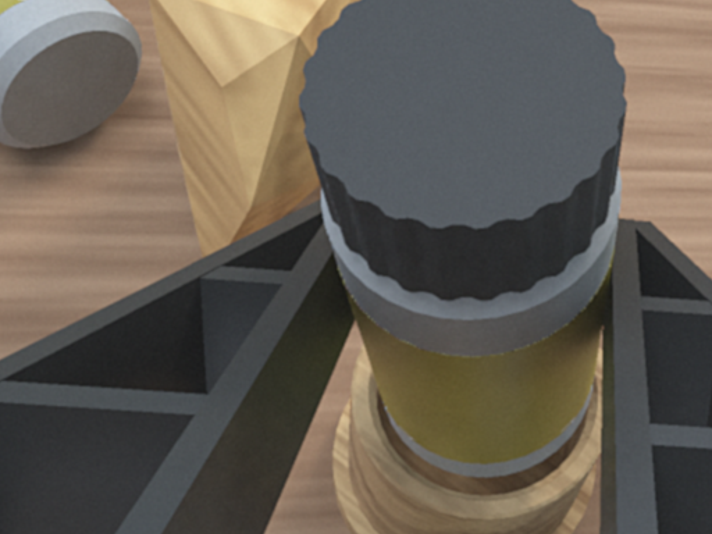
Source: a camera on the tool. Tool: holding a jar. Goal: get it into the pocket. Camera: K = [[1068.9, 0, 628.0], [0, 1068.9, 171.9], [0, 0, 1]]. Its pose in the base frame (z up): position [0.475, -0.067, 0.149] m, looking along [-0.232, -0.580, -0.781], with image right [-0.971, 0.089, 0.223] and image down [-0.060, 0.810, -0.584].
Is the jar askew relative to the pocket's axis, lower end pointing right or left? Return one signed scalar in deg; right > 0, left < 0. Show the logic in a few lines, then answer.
Lower end at [488, 377]
50 mm back along its center line: [471, 163]
If it were straight, that would be at [558, 128]
The difference has a component of 72.9 px left
At about 11.8 px/mm, that's 72.9 / 11.8 = 6.2 mm
Its upper end leans asin(6.2 / 50) = 7° that way, so its lower end points right
So: +7
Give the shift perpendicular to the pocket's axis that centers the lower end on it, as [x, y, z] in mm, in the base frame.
[0.0, -0.1, 0.0]
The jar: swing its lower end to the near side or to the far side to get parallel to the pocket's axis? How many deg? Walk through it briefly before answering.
Lower end at [488, 377]
50 mm back along its center line: [471, 163]
If it were straight, that would be at [558, 128]
The difference has a component of 51.8 px to the near side
At about 9.22 px/mm, that's 51.8 / 9.22 = 5.6 mm
Its upper end leans asin(5.6 / 50) = 6° that way, so its lower end points to the far side
So: 6 degrees to the near side
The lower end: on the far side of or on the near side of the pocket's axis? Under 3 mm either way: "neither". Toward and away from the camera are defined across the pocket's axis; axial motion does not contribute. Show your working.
Lower end at [488, 377], pocket at [485, 387]
Gap along the axis ≈ 3.2 mm
Pushed straight in, it lands at [485, 388]
Its miss has a component of 0.9 px to the near side
Scale that way ≈ 7.37 px/mm
Offset = 0.9 / 7.37 = 0.1 mm
So: neither
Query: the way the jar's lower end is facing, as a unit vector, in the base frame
[-0.15, -0.08, -0.99]
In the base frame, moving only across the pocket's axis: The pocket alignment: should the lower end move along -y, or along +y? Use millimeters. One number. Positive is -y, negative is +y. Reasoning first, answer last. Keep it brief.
Move right ≈ 0.0 mm, along [-0.97, 0.26, 0.00]
Move to the far side ≈ 0.1 mm, along [-0.26, -0.97, 0.00]
y: 0.0 × 0.26 + 0.1 × -0.97 = -0.1 mm
So: +0.1
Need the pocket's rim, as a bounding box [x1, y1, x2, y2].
[377, 294, 590, 492]
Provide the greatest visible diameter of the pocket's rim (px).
214
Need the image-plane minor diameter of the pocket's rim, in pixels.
196
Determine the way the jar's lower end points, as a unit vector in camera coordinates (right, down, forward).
[-0.08, 0.52, 0.85]
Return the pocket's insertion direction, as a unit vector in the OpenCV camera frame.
[-0.22, 0.58, 0.78]
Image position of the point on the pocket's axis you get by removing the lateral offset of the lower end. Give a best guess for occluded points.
[489, 377]
